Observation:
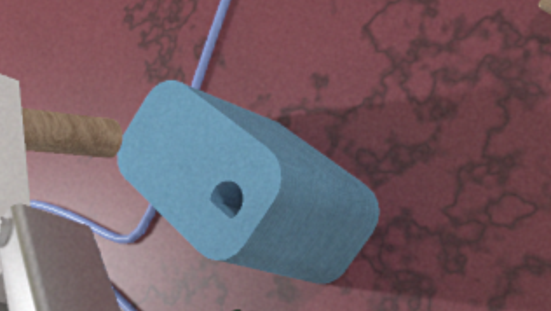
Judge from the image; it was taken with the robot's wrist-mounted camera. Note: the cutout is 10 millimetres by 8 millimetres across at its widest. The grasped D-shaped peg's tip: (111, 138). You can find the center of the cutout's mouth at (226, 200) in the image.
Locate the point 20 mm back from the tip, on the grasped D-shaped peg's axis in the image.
(41, 131)

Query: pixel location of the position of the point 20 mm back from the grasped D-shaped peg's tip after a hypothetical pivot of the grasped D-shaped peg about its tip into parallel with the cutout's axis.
(48, 118)

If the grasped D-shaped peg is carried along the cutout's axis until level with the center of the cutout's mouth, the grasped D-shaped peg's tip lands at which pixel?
(210, 171)

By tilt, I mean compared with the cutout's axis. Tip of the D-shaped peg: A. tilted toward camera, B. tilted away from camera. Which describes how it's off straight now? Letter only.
A

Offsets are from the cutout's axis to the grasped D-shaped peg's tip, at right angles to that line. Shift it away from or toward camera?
Toward

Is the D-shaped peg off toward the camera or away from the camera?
away from the camera

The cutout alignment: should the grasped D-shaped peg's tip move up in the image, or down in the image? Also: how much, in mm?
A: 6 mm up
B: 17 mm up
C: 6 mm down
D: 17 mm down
C

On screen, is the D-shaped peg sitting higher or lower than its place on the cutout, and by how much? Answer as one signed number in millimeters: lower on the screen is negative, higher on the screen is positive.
+6 mm

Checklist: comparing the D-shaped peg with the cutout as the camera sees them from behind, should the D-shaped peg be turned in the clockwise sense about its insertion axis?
No

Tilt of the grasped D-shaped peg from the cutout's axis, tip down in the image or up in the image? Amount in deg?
Up, 9°

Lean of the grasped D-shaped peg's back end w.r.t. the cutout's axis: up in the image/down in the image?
Down

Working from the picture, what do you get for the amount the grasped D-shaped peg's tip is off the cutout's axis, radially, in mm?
9 mm
